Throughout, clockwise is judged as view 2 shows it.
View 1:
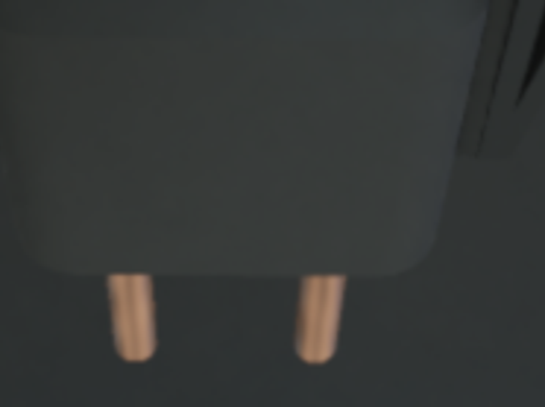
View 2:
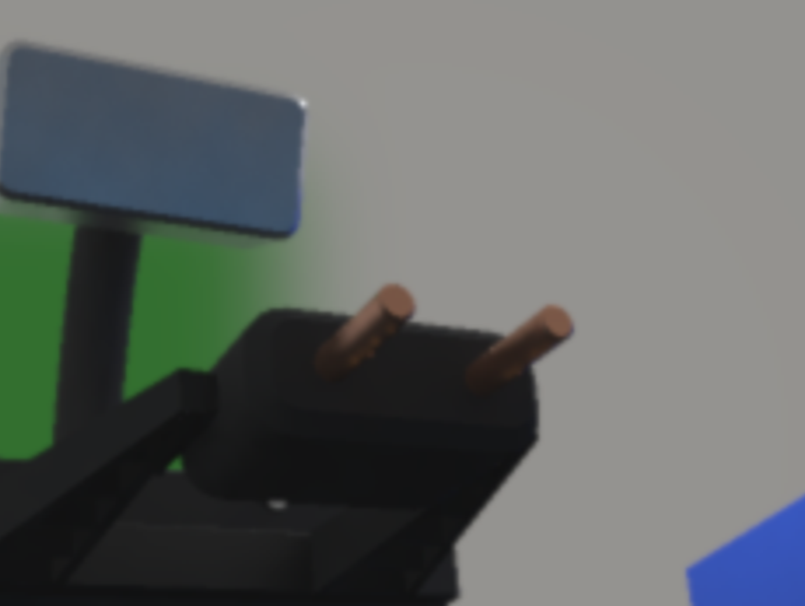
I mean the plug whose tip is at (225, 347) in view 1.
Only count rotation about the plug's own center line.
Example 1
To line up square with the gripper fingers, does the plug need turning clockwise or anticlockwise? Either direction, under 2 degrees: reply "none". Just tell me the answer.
none

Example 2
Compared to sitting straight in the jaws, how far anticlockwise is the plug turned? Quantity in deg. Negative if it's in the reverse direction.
0
